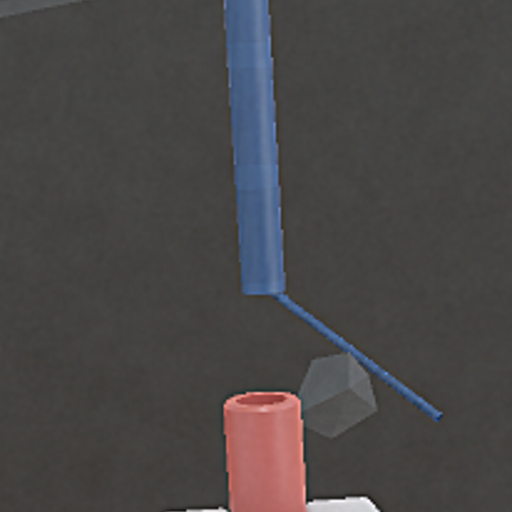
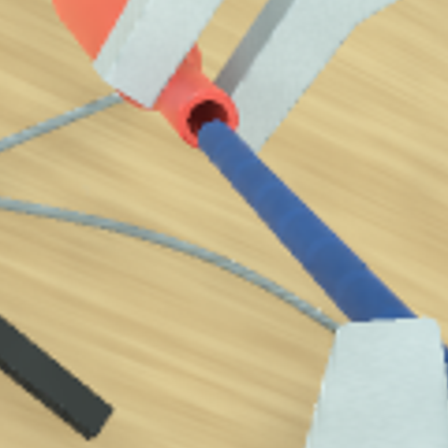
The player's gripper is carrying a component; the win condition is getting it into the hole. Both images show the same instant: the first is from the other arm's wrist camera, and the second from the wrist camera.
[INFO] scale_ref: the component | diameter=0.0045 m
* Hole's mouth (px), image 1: (261, 399)
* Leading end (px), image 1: (263, 291)
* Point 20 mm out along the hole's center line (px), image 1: (249, 208)
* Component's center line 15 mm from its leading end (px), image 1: (254, 145)
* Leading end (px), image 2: (215, 138)
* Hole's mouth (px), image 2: (208, 120)
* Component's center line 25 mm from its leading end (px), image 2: (255, 182)
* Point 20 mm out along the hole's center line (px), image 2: (238, 151)
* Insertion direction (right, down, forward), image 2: [-0.31, -0.15, 0.94]
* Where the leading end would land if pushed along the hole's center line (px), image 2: (199, 121)
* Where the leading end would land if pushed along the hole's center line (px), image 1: (270, 397)

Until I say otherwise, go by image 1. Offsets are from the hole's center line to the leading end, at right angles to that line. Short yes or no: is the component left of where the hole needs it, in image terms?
No

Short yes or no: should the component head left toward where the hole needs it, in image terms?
Yes

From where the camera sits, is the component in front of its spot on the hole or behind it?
behind

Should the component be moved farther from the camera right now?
No
